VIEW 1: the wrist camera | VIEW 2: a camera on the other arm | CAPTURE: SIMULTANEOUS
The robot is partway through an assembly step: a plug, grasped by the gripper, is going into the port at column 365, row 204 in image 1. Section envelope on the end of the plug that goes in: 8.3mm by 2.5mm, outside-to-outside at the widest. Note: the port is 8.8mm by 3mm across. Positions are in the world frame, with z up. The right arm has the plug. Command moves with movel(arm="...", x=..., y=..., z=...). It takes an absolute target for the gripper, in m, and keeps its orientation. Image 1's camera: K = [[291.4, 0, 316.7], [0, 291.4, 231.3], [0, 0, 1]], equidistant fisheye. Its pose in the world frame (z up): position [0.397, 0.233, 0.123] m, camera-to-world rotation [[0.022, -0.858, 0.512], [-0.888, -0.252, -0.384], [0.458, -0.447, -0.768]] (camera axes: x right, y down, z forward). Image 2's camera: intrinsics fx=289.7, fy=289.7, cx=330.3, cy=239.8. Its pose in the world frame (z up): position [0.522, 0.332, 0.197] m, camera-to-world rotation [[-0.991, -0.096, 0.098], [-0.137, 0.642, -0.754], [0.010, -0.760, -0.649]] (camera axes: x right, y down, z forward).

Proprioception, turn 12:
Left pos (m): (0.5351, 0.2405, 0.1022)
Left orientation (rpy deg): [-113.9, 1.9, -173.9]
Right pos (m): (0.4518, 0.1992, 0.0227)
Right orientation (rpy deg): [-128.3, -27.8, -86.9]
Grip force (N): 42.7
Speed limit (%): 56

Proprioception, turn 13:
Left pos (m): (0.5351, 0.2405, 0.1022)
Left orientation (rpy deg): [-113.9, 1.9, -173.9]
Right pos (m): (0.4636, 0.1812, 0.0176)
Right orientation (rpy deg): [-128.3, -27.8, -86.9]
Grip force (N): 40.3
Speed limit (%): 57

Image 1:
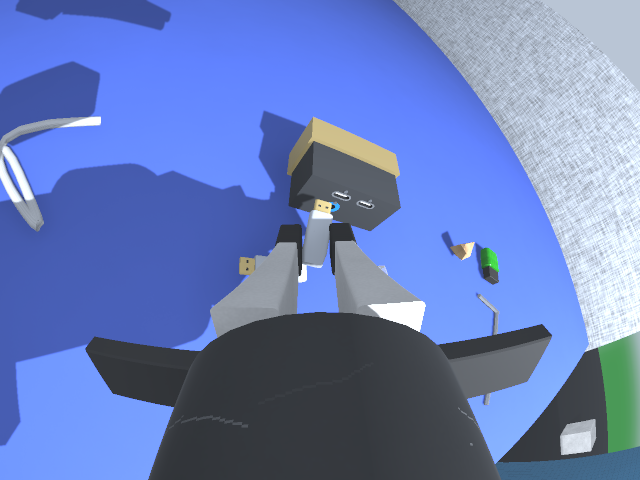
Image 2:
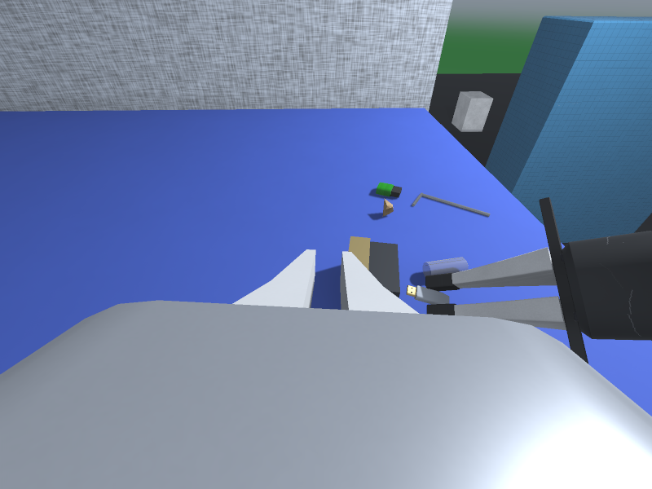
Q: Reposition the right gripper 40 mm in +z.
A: movel(arm="right", x=0.4636, y=0.1812, z=0.0576)

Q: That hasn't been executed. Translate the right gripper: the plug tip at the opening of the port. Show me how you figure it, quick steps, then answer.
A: Now at (0.4636, 0.1812, 0.0176)
Move by (0.0069, -0.0250, 0.0005)
x: 0.4636 + 0.0069 = 0.4705
y: 0.1812 - 0.0250 = 0.1562
z: 0.0176 + 0.0005 = 0.0181
=> movel(arm="right", x=0.4705, y=0.1562, z=0.0181)

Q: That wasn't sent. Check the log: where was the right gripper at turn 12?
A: (0.4518, 0.1992, 0.0227)
